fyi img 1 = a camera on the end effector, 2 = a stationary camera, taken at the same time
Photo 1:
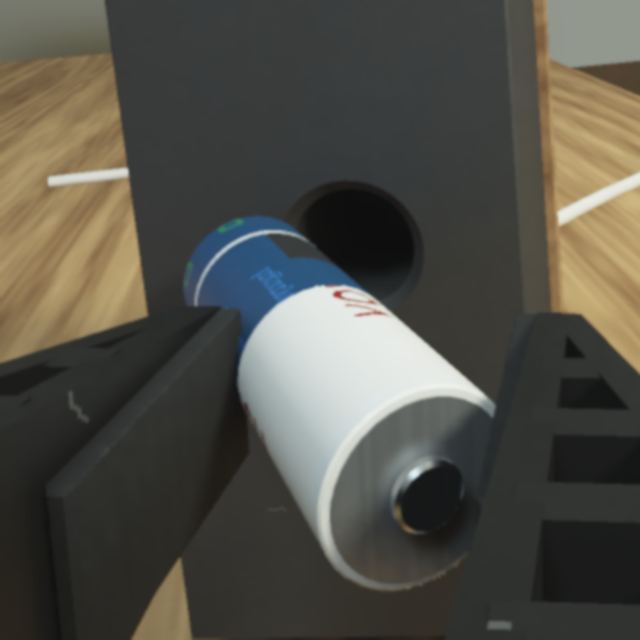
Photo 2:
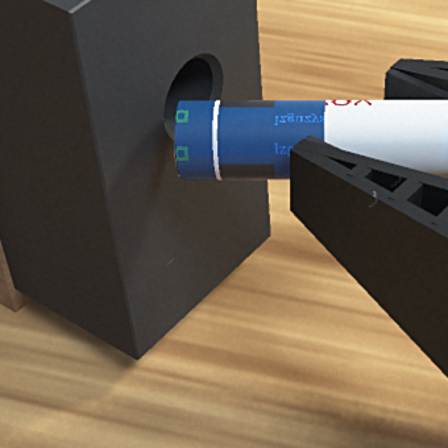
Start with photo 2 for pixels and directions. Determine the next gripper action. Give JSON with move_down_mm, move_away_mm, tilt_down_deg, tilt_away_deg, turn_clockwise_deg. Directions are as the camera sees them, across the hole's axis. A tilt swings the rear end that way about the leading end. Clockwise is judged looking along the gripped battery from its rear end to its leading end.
{"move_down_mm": -8.2, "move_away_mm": 6.5, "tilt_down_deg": 25, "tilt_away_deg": -24, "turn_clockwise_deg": 0}
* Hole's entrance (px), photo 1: (350, 252)
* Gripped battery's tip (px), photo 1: (249, 277)
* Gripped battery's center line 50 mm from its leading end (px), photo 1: (423, 489)
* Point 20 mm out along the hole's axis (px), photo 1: (294, 325)
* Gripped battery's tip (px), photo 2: (179, 140)
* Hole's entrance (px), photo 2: (194, 98)
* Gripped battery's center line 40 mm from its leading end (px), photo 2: (396, 140)
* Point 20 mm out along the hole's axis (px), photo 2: (278, 137)
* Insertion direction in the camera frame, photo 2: [-0.81, -0.45, 0.39]
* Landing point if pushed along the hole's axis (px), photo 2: (158, 130)
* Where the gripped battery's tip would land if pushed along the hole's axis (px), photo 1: (265, 261)
